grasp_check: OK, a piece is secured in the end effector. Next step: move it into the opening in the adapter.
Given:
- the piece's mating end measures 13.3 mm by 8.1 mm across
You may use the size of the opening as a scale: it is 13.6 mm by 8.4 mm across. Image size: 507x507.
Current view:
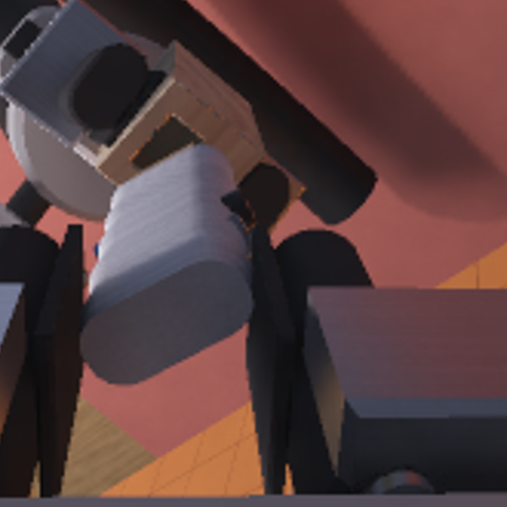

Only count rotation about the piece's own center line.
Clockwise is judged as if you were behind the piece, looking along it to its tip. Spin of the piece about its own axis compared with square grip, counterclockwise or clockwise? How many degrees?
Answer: 31 degrees counterclockwise
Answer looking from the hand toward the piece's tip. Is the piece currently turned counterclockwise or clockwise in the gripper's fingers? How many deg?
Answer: 31 degrees counterclockwise
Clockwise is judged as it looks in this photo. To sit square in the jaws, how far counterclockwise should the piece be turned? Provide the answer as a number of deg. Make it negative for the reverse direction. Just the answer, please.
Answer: -31
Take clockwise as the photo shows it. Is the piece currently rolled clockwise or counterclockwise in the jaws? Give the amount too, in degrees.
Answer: 31 degrees counterclockwise
